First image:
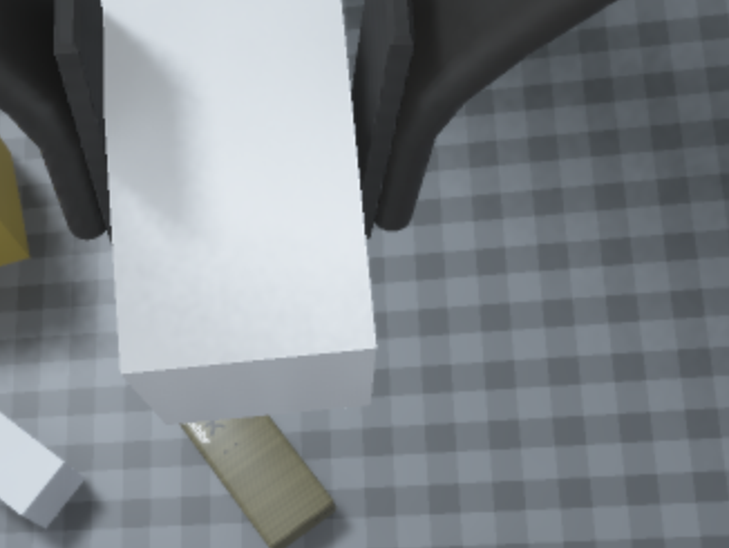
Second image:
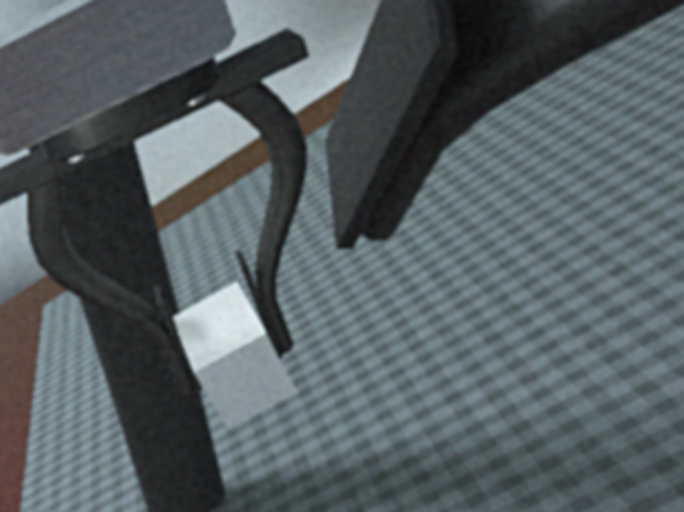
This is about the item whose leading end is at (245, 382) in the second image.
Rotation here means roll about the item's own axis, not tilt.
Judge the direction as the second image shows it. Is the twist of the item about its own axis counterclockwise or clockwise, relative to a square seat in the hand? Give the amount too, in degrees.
Counterclockwise, 5°

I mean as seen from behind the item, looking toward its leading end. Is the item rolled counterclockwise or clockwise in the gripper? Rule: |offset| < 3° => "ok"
Clockwise

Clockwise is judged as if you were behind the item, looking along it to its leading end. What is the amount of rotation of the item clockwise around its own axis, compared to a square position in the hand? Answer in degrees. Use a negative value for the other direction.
5
